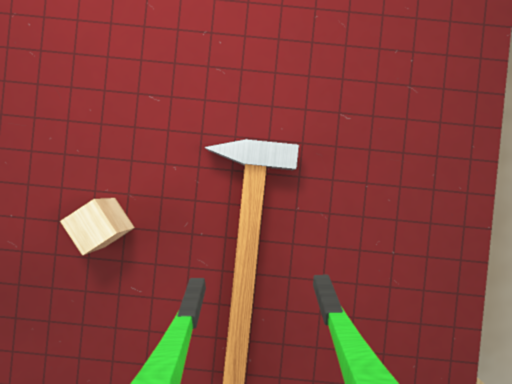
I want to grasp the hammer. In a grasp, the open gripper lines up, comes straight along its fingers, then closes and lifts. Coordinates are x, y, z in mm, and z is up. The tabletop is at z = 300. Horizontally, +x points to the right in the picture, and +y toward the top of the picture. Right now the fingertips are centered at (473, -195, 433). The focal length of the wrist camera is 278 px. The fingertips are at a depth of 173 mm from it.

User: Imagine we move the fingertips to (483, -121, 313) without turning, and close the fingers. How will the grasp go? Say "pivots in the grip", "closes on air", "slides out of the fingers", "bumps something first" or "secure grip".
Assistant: secure grip
